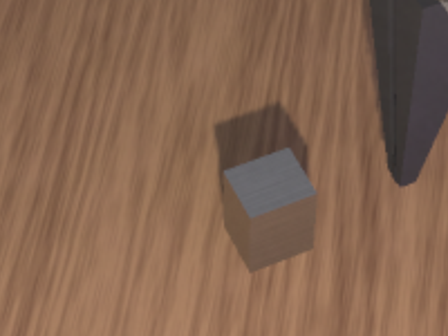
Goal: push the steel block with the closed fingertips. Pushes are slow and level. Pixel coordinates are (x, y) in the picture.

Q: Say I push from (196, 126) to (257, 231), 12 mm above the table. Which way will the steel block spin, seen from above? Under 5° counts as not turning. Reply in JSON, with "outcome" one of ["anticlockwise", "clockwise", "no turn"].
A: {"outcome": "anticlockwise"}
